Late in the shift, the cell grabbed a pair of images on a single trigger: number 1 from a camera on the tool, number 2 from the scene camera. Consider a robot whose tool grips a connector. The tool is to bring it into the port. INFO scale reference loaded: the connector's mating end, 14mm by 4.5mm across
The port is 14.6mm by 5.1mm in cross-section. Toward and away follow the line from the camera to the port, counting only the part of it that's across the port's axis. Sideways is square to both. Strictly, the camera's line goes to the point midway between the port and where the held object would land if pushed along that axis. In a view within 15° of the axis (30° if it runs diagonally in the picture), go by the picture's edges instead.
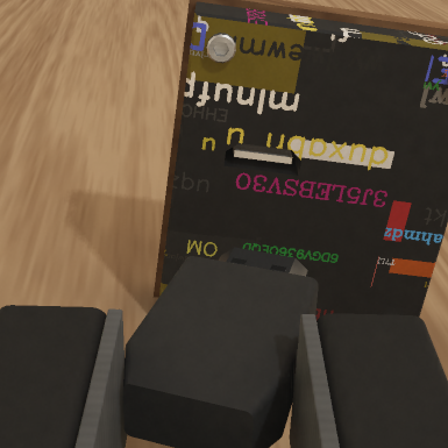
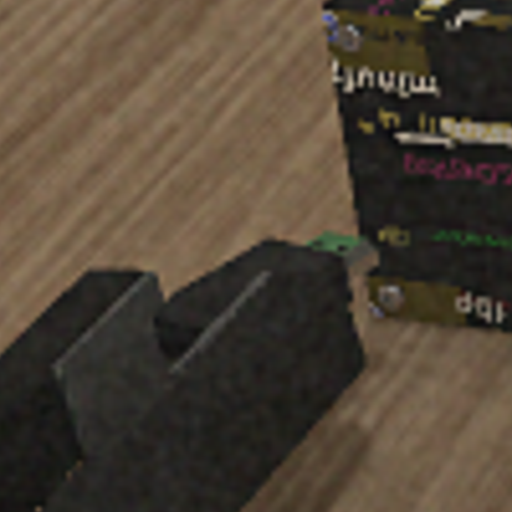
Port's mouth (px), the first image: [263, 158]
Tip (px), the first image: [264, 264]
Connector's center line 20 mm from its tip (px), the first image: [229, 336]
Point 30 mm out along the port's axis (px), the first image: [274, 236]
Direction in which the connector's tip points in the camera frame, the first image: [0.29, -0.34, 0.90]
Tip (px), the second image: [350, 245]
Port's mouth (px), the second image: [422, 141]
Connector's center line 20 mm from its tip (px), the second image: [264, 297]
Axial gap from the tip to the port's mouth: 0.0276 m
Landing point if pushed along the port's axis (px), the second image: [424, 171]
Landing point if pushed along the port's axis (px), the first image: [256, 188]
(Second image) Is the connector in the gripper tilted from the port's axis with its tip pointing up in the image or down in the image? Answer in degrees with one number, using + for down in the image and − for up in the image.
12
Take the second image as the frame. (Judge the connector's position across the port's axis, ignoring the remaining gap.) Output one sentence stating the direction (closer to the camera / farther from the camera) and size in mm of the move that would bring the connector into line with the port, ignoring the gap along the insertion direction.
Move it 4.8 mm closer to the camera.
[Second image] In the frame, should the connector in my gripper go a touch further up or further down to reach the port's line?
up
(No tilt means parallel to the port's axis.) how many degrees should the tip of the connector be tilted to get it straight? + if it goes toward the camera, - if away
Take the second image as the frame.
-12°
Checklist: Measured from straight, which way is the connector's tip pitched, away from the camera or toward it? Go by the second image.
The tip is pitched 12° toward the camera.
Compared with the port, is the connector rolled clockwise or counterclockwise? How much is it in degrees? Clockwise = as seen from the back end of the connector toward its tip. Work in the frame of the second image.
6° counterclockwise
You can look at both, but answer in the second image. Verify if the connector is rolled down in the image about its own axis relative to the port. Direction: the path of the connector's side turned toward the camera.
No
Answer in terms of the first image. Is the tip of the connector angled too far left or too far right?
Too far right
